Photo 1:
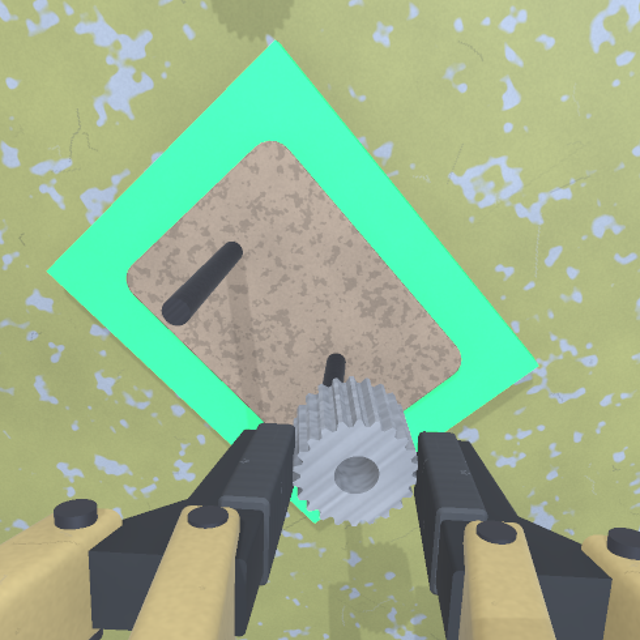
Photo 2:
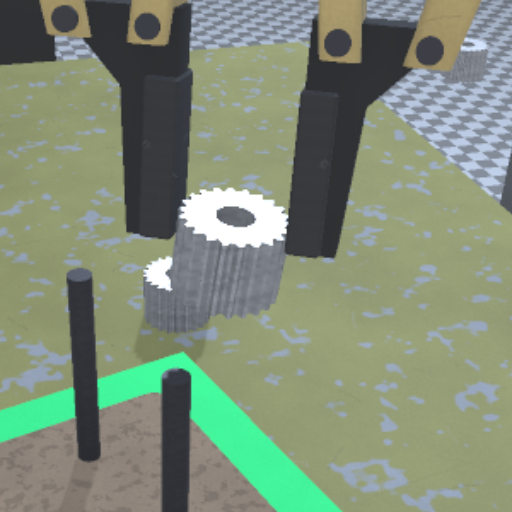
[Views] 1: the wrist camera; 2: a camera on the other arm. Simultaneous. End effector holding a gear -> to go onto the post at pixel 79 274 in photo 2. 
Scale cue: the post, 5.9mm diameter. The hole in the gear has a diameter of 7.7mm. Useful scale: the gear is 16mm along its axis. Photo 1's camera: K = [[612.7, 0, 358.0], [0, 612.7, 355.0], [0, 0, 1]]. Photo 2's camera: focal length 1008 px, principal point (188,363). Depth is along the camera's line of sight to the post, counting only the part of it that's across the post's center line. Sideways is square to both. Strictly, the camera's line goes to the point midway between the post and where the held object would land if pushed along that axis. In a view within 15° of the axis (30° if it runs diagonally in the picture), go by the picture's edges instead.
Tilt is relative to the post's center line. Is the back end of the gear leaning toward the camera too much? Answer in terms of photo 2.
Yes

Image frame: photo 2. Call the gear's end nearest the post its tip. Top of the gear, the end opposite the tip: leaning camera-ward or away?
Camera-ward

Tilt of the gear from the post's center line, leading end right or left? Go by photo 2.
left

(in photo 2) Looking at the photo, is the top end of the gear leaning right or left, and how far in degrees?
Right, 6°

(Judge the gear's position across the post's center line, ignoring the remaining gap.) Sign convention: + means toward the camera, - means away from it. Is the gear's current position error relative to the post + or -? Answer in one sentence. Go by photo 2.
The error is +.
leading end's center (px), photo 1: (349,426)
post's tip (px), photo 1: (176,312)
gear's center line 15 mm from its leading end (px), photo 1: (356,471)
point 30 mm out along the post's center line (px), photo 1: (119,373)
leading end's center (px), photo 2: (223,286)
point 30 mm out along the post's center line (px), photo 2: (72,150)
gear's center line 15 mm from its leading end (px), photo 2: (234,221)
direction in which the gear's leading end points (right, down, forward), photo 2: [-0.12, 0.78, 0.62]
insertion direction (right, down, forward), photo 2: [-0.01, 0.81, 0.58]
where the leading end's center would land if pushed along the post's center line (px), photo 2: (221,338)
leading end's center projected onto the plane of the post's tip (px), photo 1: (351,397)
